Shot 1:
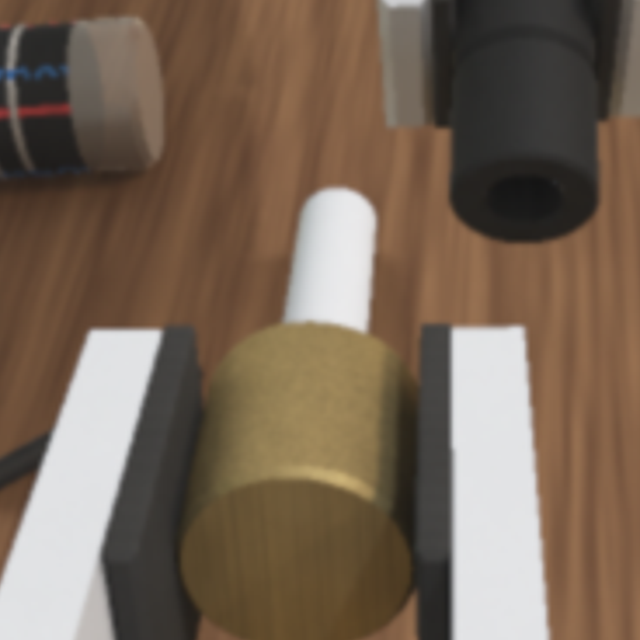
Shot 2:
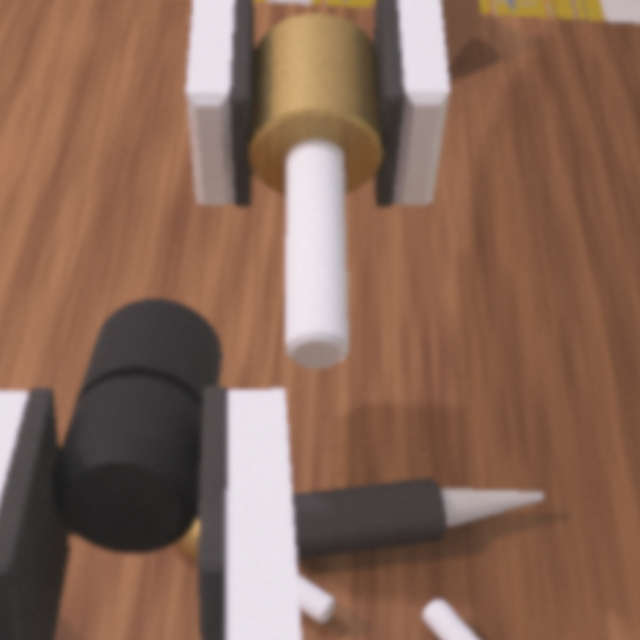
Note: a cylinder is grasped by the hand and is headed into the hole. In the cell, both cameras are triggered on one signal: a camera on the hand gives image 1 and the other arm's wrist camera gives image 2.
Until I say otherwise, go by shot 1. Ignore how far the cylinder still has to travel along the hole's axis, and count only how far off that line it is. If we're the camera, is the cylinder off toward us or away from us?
away from us
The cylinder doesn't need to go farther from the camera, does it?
No, it doesn't.
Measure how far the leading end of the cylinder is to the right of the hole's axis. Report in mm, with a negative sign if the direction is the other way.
-15
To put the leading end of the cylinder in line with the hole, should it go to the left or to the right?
right
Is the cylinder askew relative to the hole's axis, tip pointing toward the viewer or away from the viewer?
away
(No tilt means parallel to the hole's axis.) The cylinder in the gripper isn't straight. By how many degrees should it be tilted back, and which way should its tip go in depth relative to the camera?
24°, tip toward the camera
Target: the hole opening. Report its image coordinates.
[524, 202]
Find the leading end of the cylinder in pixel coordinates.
[338, 218]
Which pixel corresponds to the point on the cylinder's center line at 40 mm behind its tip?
[298, 545]
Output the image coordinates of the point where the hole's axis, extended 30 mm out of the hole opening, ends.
[527, 540]
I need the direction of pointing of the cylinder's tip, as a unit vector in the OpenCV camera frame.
[0.01, -0.52, 0.85]
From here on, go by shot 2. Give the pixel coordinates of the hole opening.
[159, 352]
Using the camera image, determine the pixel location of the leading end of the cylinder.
[317, 354]
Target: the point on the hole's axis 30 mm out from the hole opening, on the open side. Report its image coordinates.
[190, 219]
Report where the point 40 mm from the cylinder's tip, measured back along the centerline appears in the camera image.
[314, 71]
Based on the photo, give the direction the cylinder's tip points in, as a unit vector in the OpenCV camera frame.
[-0.04, 0.82, -0.57]
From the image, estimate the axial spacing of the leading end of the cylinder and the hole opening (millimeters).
1 mm
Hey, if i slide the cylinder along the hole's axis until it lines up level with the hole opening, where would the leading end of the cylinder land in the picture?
[317, 361]
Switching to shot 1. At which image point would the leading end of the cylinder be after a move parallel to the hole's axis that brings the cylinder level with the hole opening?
[339, 205]
